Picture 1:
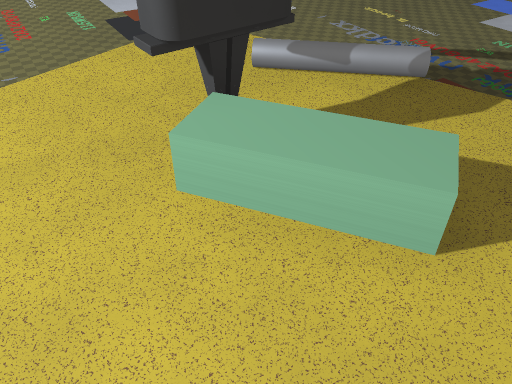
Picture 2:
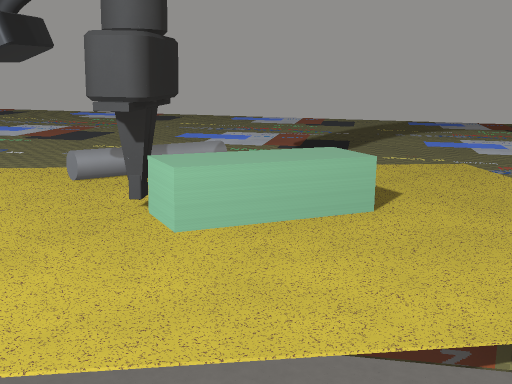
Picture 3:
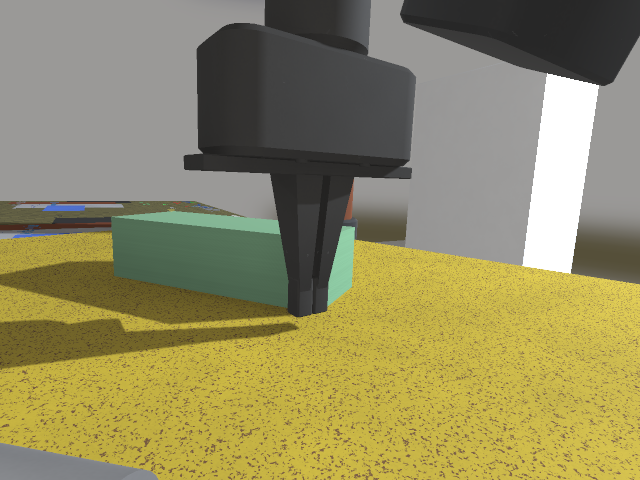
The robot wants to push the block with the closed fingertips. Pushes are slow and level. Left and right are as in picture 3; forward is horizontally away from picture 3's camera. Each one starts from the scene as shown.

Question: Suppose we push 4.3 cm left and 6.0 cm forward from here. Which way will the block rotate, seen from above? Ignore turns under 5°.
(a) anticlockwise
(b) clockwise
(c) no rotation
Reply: a

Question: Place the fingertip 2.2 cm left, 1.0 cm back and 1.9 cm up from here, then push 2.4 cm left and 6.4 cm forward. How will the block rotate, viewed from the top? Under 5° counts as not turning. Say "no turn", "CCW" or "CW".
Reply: CCW

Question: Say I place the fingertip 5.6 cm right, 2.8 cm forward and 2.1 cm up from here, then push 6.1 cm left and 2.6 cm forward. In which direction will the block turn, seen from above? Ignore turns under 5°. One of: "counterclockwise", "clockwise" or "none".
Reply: none

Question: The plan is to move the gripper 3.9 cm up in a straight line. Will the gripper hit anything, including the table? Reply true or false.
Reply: false

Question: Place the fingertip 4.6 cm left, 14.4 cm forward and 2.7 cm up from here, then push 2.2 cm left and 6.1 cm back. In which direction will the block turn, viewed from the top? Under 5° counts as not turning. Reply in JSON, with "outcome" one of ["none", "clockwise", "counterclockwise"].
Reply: {"outcome": "counterclockwise"}

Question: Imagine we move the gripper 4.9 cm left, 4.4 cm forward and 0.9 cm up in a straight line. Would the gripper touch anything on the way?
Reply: Yes

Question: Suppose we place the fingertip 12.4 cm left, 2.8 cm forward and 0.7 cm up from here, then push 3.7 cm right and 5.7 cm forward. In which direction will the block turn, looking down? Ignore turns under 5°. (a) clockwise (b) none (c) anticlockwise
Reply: a

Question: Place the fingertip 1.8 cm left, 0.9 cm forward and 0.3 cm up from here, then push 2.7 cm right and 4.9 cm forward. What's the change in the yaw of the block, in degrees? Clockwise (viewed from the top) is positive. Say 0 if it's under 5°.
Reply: -27

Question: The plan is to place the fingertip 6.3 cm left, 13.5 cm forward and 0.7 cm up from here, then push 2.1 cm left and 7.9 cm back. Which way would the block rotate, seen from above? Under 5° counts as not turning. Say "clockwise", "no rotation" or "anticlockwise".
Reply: anticlockwise
